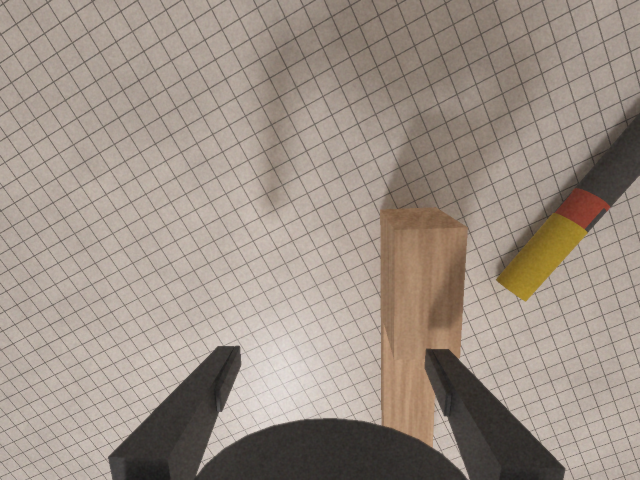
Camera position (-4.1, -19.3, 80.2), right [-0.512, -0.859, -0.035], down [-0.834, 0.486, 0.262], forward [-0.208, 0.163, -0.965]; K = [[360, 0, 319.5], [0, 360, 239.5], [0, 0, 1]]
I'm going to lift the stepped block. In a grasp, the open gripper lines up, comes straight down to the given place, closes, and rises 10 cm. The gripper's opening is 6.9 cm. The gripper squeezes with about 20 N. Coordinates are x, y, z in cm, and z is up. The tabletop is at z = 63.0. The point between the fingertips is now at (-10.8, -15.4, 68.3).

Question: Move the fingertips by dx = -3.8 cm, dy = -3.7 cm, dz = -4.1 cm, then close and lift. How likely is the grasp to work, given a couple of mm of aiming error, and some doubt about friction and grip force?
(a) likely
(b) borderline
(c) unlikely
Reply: c
